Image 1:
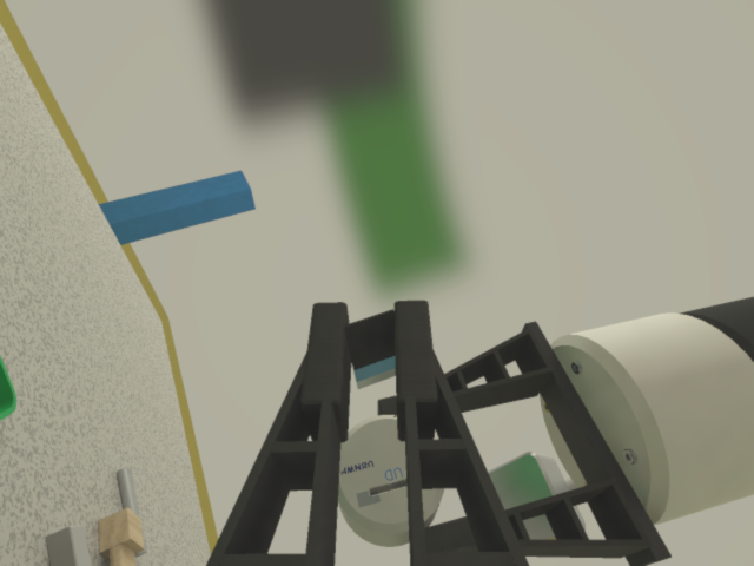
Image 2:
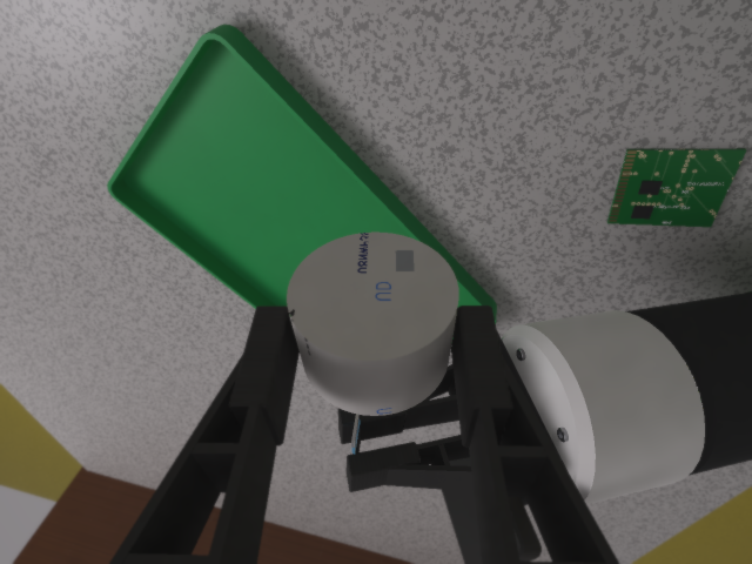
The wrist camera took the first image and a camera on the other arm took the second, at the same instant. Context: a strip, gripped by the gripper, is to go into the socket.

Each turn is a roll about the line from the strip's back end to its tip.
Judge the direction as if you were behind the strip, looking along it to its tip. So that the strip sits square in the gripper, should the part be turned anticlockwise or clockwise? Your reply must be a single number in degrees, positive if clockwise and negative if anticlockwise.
20.1
